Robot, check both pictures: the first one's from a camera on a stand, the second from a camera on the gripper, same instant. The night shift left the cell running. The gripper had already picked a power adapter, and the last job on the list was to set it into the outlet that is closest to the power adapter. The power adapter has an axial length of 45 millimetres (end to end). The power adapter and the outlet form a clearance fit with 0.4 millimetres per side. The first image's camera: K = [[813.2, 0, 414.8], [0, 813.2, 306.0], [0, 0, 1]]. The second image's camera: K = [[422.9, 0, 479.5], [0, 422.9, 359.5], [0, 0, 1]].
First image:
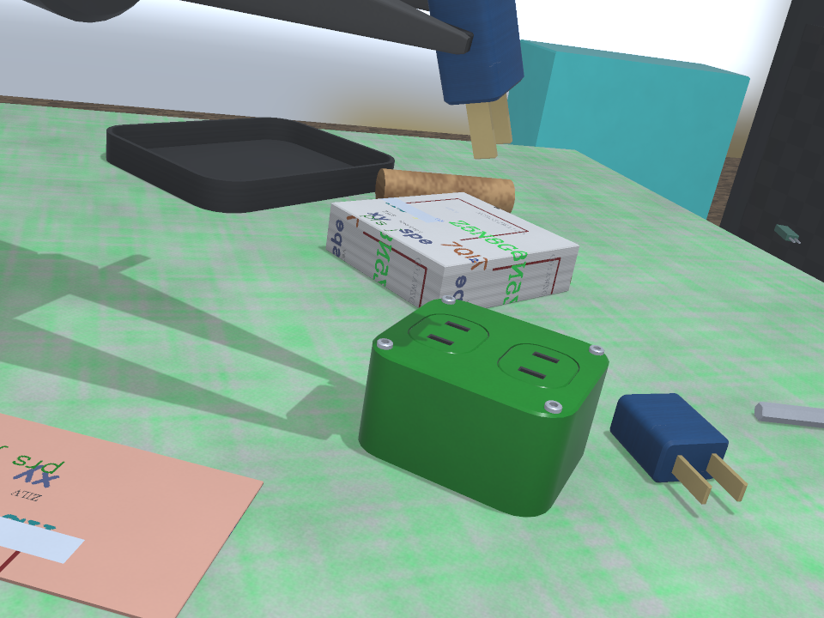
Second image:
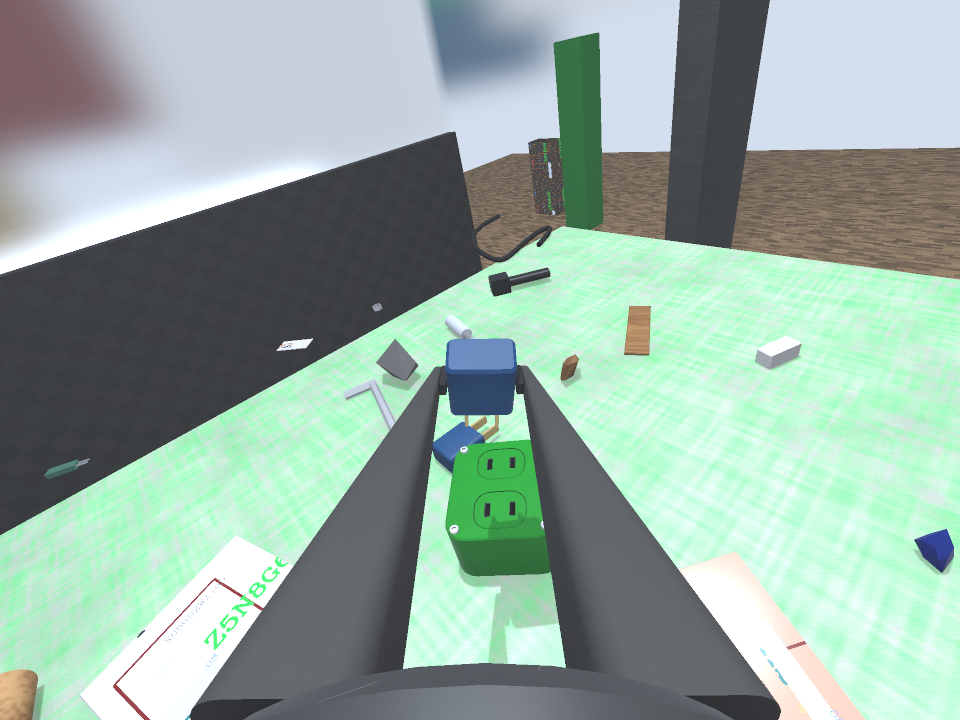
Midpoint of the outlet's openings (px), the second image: (499, 509)
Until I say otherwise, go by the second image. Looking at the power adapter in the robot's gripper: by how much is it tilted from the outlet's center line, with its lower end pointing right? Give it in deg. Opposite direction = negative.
-6.7
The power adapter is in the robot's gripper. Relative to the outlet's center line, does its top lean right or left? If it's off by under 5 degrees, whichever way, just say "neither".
Right
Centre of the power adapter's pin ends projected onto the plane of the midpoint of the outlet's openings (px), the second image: (502, 503)
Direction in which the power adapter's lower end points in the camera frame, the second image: [0.01, 0.62, 0.78]
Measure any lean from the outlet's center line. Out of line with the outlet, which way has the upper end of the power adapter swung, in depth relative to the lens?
Toward the lens
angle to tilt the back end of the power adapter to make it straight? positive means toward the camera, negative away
-18.1°
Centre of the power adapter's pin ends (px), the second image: (481, 420)
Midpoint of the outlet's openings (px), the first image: (449, 332)
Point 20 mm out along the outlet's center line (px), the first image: (460, 272)
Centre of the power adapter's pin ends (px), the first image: (493, 150)
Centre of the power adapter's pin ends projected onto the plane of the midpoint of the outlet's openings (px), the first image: (457, 337)
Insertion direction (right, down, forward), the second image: [0.18, 0.81, 0.56]
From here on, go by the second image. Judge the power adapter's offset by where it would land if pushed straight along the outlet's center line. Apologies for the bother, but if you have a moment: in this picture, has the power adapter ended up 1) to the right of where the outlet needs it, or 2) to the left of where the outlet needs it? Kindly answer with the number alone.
1
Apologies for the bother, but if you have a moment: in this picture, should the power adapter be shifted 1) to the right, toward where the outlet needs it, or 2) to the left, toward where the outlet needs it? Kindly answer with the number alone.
2
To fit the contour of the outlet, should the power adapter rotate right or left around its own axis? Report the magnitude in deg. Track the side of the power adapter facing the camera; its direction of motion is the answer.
2.5 degrees left
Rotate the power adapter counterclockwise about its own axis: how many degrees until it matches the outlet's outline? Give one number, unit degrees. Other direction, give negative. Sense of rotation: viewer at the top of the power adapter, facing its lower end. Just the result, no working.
-2.5
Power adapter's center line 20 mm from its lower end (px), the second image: (481, 394)
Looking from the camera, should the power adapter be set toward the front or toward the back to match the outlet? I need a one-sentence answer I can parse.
It should be set toward the front.
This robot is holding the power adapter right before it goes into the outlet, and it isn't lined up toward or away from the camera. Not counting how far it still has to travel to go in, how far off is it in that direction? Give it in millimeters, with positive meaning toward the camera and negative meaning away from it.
-2.9 mm
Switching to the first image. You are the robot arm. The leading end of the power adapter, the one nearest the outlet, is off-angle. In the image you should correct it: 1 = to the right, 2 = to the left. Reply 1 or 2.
2
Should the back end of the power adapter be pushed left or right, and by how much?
Right, 18.6°
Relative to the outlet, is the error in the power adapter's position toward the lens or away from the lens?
Toward the lens
